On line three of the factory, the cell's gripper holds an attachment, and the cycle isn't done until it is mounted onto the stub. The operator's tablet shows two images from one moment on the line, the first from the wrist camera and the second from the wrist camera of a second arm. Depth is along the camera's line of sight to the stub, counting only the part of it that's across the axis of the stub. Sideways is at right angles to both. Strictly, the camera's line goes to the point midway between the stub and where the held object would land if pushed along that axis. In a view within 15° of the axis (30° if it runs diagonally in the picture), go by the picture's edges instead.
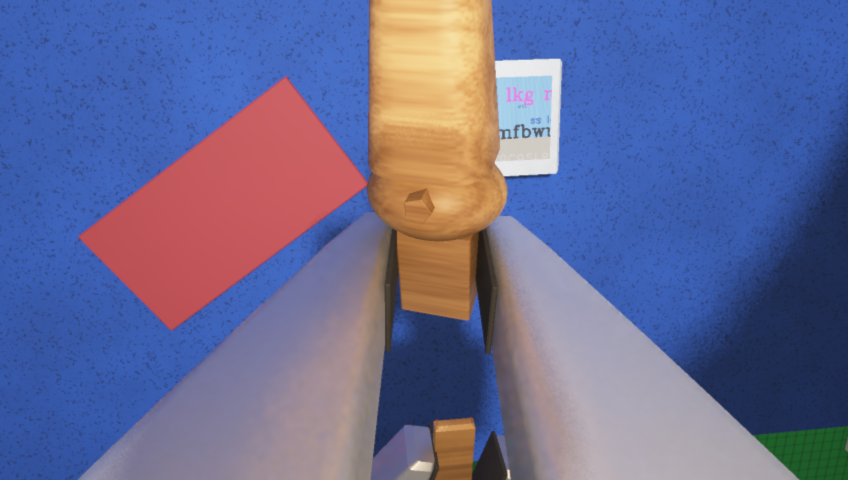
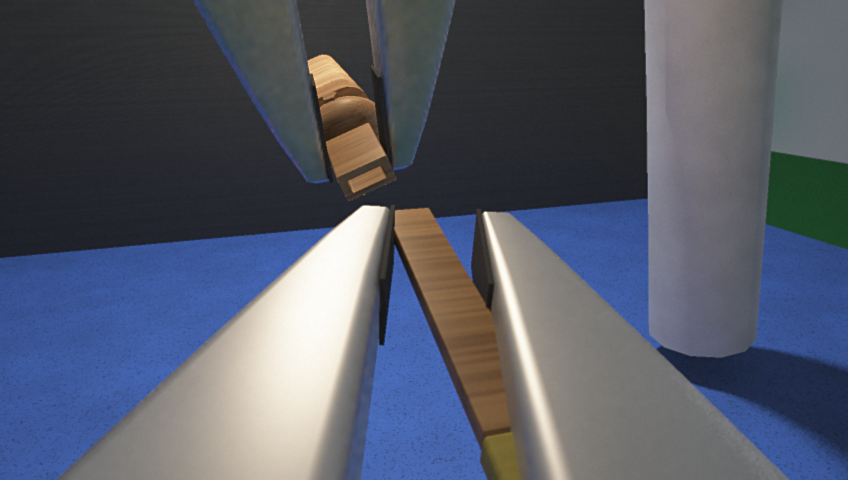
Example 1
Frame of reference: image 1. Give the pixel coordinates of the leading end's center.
(439, 302)
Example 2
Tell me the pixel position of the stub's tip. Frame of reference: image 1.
(454, 422)
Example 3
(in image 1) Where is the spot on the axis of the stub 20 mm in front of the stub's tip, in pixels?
(458, 346)
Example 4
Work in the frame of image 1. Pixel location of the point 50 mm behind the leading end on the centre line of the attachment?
(432, 30)
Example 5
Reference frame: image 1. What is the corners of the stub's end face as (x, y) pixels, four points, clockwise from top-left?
(435, 419), (471, 416), (474, 424), (436, 428)
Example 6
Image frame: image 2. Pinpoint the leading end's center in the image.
(367, 179)
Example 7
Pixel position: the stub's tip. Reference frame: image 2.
(406, 214)
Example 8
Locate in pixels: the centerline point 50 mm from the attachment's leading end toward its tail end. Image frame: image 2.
(330, 97)
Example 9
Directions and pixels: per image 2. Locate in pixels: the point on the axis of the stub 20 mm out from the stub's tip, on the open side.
(386, 175)
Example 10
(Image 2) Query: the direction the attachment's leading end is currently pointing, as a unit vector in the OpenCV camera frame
[0.30, 0.59, -0.75]
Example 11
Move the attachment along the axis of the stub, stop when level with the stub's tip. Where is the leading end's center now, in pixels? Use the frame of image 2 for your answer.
(390, 234)
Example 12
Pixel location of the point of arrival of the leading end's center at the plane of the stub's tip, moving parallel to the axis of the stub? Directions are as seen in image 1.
(436, 409)
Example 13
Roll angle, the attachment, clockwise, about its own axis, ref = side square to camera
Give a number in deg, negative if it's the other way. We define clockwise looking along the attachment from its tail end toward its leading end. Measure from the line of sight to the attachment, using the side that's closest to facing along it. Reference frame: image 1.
+16
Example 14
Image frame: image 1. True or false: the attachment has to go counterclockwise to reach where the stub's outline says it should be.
True.
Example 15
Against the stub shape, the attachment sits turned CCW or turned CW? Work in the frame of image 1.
CW
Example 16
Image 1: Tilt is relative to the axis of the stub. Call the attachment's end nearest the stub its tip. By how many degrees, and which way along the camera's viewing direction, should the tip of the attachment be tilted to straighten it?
8° toward the camera
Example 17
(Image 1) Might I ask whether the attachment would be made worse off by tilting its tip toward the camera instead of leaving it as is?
No
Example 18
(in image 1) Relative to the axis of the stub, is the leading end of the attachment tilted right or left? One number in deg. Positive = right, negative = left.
+2
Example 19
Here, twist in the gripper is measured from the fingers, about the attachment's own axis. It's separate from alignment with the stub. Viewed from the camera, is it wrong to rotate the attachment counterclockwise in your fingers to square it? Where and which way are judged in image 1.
No
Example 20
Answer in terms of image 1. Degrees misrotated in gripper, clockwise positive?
+15°
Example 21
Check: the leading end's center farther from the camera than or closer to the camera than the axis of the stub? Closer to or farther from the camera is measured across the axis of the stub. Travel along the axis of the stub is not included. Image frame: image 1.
farther
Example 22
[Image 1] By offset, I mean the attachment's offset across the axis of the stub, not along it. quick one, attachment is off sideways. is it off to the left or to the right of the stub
to the left
